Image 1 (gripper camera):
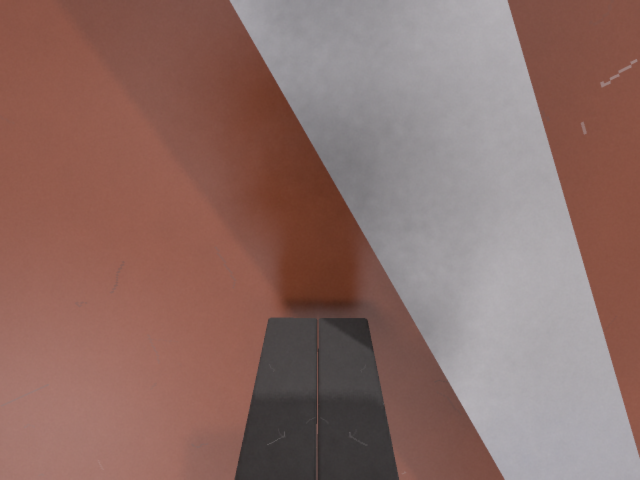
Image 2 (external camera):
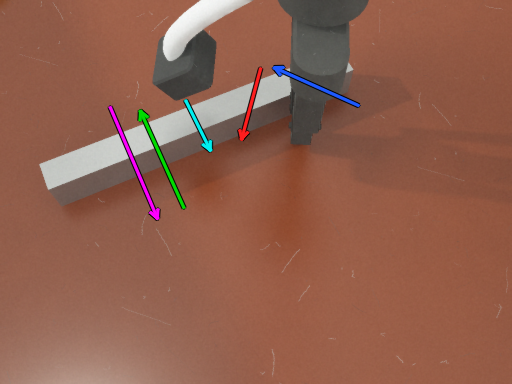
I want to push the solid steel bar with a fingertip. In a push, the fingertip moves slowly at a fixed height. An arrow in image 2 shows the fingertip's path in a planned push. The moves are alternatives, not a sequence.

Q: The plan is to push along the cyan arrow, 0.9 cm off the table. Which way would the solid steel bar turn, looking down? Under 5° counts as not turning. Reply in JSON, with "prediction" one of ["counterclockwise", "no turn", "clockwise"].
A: {"prediction": "counterclockwise"}

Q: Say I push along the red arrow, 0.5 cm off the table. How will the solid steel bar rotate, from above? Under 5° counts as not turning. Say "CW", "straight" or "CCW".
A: CW

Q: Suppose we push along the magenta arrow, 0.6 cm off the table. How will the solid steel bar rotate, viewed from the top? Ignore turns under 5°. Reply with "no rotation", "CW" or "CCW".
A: CCW

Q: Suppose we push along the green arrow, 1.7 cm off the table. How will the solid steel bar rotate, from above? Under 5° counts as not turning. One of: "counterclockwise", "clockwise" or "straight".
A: clockwise
